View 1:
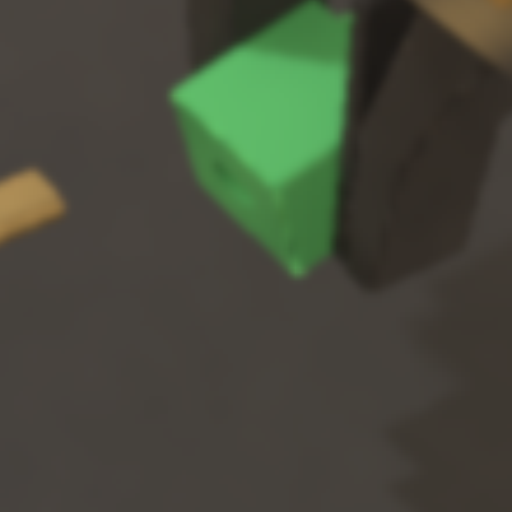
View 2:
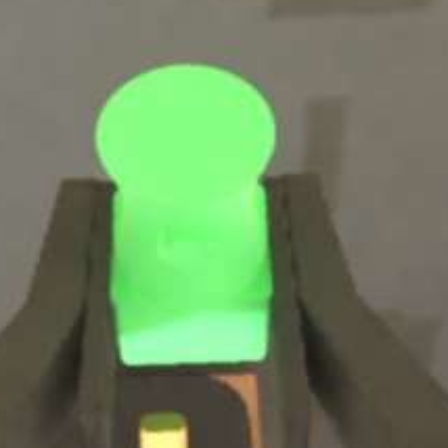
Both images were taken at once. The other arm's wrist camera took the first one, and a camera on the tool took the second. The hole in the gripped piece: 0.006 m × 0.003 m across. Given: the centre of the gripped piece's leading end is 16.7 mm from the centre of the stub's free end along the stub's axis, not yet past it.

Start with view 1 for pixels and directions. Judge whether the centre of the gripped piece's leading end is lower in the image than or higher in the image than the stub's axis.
Lower

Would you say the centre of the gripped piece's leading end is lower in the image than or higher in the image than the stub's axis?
Lower

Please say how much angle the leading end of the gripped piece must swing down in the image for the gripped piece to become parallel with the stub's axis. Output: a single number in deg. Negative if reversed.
-10

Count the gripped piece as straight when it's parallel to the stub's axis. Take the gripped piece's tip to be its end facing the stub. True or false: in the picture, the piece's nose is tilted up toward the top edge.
False

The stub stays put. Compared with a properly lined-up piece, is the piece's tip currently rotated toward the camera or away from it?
The tip is rotated 10° away from the camera.

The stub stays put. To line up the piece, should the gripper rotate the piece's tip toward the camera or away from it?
Rotate the tip 10° toward the camera.
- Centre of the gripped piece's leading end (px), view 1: (233, 184)
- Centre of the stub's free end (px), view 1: (47, 194)
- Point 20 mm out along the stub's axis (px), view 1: (240, 112)
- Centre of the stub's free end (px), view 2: (162, 423)
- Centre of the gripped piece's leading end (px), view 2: (193, 306)
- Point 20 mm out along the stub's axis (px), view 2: (157, 318)
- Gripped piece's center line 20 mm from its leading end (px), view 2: (189, 222)
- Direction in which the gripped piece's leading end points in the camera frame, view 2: [0.01, 0.66, 0.75]
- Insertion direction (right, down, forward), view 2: [0.00, 0.82, 0.57]
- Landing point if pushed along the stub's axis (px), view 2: (194, 392)
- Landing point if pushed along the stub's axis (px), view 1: (73, 255)
